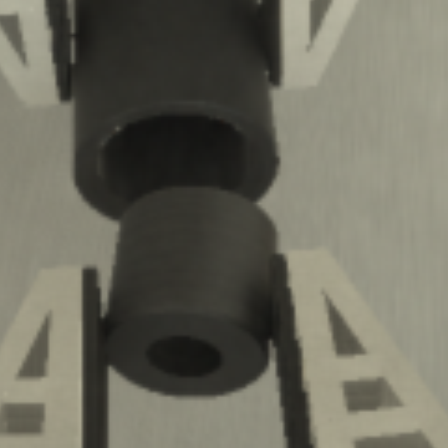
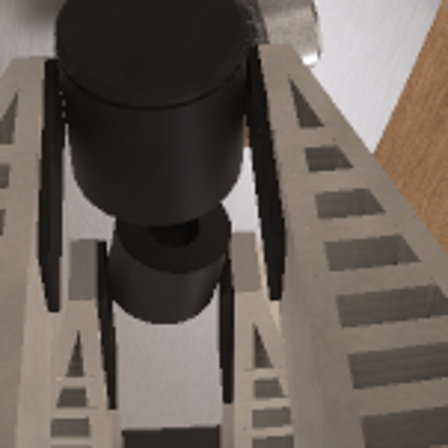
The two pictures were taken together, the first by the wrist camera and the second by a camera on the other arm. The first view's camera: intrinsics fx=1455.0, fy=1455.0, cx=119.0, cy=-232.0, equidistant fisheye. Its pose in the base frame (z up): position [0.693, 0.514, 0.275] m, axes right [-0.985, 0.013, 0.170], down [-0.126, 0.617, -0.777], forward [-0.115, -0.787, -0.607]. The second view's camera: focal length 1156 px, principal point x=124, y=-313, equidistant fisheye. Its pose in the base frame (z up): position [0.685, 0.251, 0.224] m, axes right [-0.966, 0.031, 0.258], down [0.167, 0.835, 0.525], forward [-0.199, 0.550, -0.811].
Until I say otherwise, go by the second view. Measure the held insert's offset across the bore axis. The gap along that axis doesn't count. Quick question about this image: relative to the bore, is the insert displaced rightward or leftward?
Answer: It's displaced rightward.
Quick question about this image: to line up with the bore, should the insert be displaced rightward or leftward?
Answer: It should be displaced leftward.
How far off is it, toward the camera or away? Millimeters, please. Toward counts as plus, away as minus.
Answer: +4.1 mm
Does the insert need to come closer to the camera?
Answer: No.
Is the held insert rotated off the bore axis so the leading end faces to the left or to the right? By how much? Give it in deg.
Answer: Right, 8 degrees
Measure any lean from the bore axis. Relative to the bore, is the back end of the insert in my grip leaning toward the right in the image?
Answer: No
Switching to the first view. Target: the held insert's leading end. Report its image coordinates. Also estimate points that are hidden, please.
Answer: x=198, y=236
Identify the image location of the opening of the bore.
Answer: x=176, y=171
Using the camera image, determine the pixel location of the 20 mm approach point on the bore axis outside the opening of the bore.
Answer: x=184, y=300
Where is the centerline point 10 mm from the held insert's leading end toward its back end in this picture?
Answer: x=190, y=304
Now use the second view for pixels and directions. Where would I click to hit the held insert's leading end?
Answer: x=173, y=225
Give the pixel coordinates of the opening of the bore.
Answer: x=157, y=158
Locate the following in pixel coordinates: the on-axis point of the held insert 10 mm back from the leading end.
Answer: x=166, y=258
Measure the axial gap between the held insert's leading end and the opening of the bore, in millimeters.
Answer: 13.7 mm
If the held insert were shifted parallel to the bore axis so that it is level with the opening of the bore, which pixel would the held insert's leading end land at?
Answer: x=172, y=178
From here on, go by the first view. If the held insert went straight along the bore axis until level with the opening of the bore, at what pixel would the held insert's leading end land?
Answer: x=191, y=150
